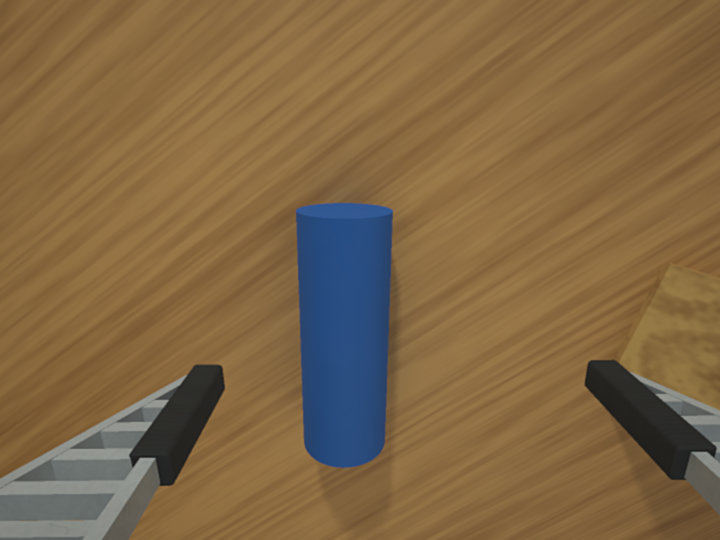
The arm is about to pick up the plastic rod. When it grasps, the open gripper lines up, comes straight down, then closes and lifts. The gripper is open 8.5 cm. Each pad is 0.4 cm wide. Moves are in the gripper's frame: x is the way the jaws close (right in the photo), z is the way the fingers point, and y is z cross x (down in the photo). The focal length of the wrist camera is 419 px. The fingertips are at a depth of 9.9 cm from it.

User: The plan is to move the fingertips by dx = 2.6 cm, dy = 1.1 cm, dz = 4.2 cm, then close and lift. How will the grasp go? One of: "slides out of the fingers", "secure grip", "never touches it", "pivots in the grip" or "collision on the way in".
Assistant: collision on the way in

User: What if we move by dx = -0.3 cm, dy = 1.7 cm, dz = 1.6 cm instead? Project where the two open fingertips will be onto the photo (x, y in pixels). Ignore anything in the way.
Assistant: [237, 399] and [535, 396]

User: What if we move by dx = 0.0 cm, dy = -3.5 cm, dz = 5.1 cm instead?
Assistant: [260, 199] and [520, 196]

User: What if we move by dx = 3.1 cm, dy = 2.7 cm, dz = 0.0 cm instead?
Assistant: [359, 469] and [692, 465]

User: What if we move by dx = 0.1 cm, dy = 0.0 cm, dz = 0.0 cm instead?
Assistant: [230, 377] and [590, 372]
